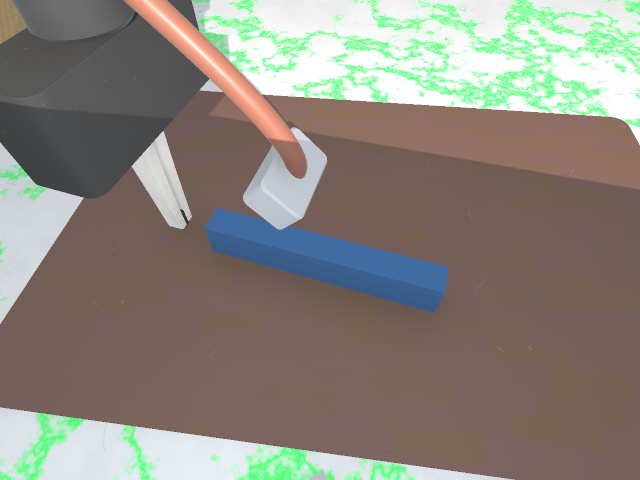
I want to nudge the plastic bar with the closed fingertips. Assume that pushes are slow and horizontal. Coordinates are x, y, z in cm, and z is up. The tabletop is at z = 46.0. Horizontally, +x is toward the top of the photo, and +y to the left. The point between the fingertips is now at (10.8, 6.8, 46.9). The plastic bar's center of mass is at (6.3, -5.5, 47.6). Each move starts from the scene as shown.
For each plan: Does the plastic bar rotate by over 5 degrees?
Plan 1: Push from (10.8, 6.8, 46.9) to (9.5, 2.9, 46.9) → No
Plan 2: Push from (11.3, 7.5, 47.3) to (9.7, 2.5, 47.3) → No
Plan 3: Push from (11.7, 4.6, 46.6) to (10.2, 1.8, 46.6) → No
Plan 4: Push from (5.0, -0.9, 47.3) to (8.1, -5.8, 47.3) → Yes
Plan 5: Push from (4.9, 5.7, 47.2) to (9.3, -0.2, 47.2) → Yes
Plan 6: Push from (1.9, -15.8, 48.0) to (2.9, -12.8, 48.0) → No
